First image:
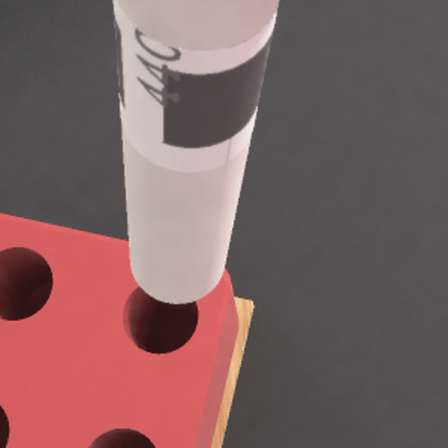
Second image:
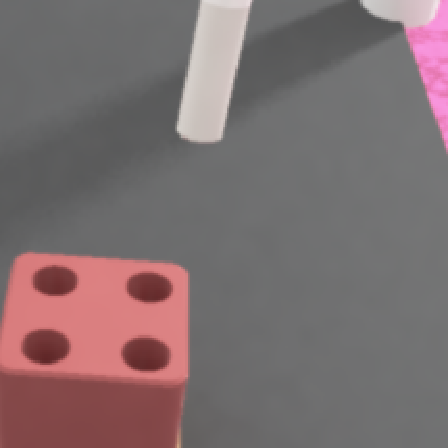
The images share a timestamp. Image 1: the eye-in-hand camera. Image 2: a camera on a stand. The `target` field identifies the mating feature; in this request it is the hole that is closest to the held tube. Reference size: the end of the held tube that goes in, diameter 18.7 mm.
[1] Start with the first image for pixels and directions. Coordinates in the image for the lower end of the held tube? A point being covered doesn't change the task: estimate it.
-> [177, 260]
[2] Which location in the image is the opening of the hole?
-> [160, 316]
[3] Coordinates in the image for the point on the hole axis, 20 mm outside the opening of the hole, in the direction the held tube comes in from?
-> [151, 303]
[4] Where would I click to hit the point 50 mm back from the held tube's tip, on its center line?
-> [186, 136]
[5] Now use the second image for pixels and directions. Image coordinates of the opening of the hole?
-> [149, 287]
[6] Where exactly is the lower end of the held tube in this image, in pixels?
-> [198, 134]
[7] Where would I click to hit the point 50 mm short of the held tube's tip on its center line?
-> [222, 17]
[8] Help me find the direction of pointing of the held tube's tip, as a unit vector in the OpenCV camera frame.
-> [-0.13, 0.83, 0.54]
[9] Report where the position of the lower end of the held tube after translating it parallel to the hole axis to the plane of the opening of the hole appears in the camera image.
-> [179, 290]
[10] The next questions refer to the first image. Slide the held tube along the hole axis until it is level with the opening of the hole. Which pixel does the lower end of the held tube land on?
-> [207, 328]
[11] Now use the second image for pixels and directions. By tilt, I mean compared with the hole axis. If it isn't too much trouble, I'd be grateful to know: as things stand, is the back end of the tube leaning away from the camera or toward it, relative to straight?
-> Away
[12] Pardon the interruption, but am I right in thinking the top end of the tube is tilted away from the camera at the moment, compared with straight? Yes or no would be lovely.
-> Yes
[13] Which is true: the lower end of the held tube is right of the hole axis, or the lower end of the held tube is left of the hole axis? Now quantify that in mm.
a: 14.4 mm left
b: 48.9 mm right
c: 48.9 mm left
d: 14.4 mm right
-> d
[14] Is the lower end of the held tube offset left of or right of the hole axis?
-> Right
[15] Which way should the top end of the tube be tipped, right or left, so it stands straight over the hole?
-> It should be tipped left.
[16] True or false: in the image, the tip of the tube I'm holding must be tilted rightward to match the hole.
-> True
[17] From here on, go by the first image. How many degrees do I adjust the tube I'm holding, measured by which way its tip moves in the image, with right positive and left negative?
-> 7°
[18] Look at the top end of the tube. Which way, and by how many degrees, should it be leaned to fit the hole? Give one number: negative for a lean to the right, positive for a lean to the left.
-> +7°
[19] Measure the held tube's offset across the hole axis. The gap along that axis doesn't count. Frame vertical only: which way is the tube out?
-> Toward the bottom
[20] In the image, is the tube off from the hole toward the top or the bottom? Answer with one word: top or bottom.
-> bottom
